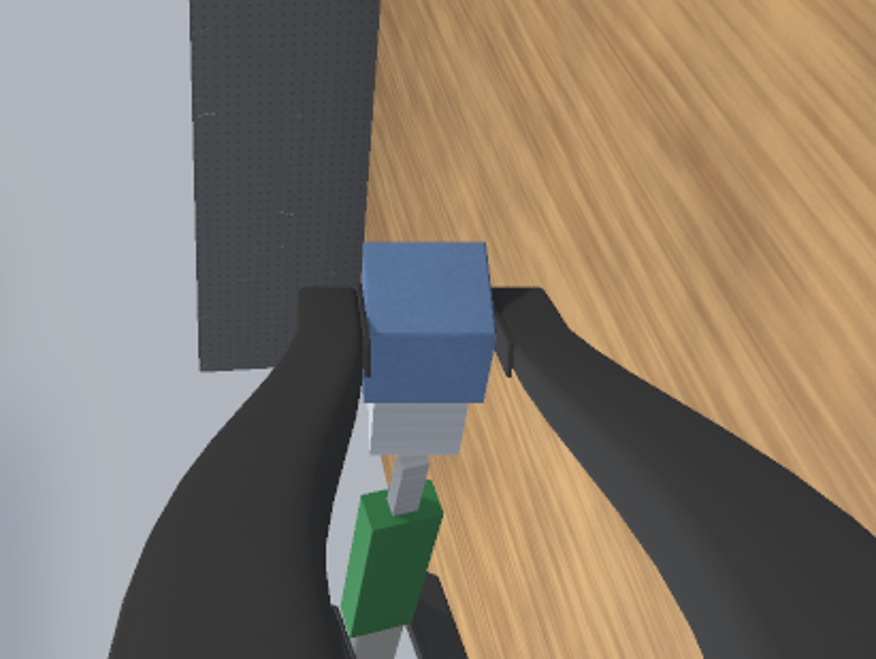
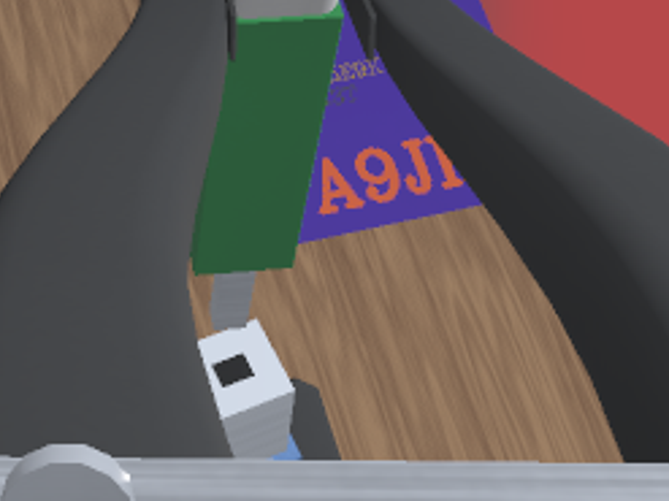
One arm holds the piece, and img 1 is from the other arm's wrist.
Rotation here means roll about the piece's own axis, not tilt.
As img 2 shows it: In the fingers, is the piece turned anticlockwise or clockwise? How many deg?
Anticlockwise, 8°
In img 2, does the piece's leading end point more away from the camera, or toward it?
Away
